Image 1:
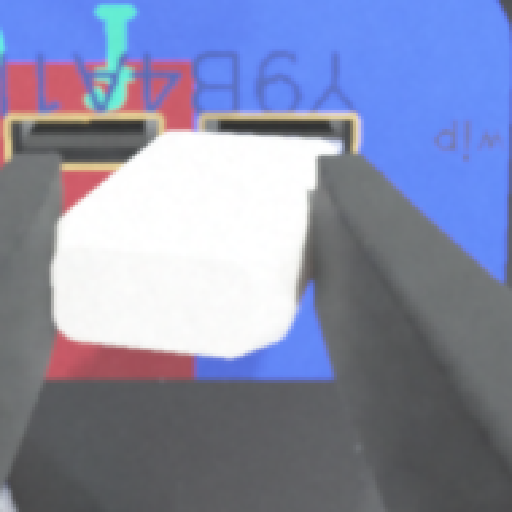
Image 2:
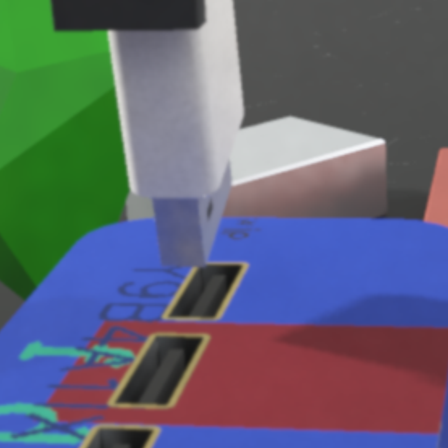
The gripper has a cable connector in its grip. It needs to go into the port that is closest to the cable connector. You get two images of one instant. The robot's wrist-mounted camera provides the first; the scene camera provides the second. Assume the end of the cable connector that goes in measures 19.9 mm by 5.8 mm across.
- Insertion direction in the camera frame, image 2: [0.05, 0.97, 0.25]
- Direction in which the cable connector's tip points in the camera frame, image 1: [0.28, -0.17, 0.94]
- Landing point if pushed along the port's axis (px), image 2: (202, 296)
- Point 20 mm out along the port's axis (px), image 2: (198, 147)
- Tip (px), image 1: (264, 159)
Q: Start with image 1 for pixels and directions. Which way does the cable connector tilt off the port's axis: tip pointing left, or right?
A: Right
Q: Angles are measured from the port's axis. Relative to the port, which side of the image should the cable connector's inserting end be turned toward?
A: Left
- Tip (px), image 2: (198, 224)
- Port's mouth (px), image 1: (278, 141)
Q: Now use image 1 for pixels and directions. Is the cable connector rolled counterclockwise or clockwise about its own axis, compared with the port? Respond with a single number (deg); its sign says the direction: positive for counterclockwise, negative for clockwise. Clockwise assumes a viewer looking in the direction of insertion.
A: 0
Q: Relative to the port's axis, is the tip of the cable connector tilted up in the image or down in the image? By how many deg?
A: 1° up
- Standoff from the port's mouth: 10.2 mm
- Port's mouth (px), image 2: (207, 290)
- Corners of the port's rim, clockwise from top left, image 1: (203, 118), (354, 118), (353, 163), (203, 164)
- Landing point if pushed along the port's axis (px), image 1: (260, 140)
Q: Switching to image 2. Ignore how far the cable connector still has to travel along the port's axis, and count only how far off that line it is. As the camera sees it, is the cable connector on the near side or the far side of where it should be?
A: the near side
